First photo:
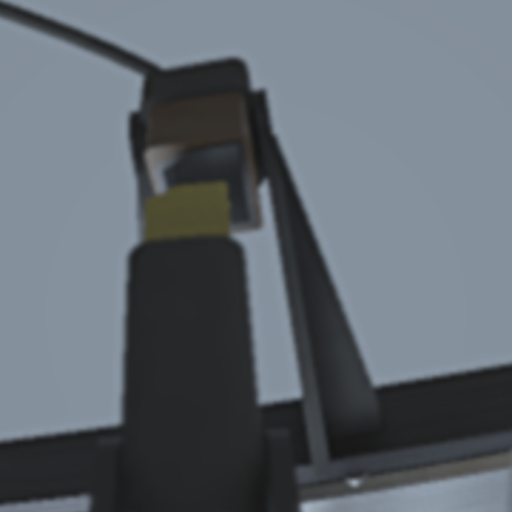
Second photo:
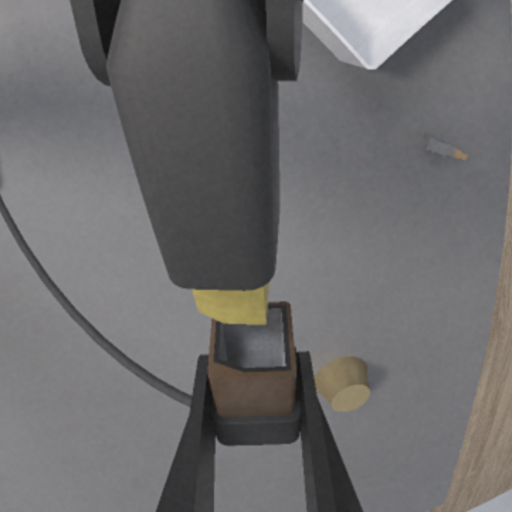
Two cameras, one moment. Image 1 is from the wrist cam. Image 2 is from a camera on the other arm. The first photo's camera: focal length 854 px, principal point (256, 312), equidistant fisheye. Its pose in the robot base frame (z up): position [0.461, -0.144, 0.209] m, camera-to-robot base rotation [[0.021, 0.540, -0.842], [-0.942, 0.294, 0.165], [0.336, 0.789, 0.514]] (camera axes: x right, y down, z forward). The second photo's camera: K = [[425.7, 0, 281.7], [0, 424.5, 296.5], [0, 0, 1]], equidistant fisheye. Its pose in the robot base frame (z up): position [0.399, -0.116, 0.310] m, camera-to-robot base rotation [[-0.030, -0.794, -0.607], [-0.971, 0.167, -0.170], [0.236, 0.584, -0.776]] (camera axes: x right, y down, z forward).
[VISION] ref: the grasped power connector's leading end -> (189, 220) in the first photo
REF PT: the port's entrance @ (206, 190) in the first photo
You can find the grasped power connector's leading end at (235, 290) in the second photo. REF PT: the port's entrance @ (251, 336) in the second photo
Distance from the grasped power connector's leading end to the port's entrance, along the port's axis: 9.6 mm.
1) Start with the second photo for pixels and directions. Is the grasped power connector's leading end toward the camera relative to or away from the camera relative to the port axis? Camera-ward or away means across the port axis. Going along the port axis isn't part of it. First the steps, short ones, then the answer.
The second photo: tip at (235, 290), port at (251, 336)
The first photo: tip at (189, 220), port at (206, 190)
Let g be the gap along the axis, d the offset away from the second photo's camera, and s the offset to the right in the second photo
s ≈ -2.0 mm
In the second photo it looks 7.6 mm out along the axis: 0.64 g + 0.77 d + 0.02 s = 7.6
In the first photo it looks 3.9 mm out along the axis: 0.53 g - 0.83 d - 0.19 s = 3.9
Solving: g = 9.6 mm, d = 1.9 mm
Answer: away

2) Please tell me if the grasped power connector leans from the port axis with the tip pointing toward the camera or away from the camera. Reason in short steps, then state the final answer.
If it were straight, the grasped power connector would be seen about 46° from end-on
It's seen about 37° from end-on
Its tail end leans 46 - 37 = 9° toward the camera, so its tip points away from the camera
Answer: away

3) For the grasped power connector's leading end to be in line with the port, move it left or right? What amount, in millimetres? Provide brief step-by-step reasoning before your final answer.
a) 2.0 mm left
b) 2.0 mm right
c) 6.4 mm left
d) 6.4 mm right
Tip at (235, 290), port at (251, 336)
Gap along the axis ≈ 9.6 mm
Pushed straight in, it lands at (239, 329)
Its miss has a component of 11.2 px left
Scale that way ≈ 5.66 px/mm
Offset = 11.2 / 5.66 = 2.0 mm
Answer: b

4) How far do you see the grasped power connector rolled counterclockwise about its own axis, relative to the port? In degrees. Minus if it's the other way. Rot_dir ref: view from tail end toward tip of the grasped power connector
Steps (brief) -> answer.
Across its tip, its midline runs from (203, 289) to (268, 291)
Matched to the port, that would run from (202, 292) to (268, 289)
So it's rolled about 6° clockwise
Answer: -6

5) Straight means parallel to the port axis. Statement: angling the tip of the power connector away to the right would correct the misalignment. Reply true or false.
false

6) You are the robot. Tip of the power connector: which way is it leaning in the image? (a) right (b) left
a

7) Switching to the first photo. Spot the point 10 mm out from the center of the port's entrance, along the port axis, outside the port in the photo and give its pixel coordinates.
(207, 229)

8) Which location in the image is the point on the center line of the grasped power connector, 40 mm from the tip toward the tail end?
(197, 483)

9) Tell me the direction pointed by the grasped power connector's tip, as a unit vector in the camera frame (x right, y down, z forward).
[-0.07, -0.76, 0.65]

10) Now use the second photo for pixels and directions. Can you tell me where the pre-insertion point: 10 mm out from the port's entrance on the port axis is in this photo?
(248, 296)

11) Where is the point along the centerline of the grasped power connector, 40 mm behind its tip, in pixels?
(201, 47)

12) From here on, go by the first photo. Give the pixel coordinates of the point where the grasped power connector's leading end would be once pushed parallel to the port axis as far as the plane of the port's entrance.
(189, 182)
